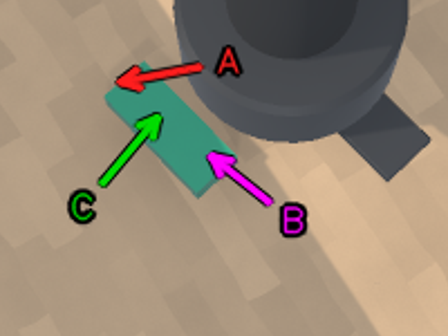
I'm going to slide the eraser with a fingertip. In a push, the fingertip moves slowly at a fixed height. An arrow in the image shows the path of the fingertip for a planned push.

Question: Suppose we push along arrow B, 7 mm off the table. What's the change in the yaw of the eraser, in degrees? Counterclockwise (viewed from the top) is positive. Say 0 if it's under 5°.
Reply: 0
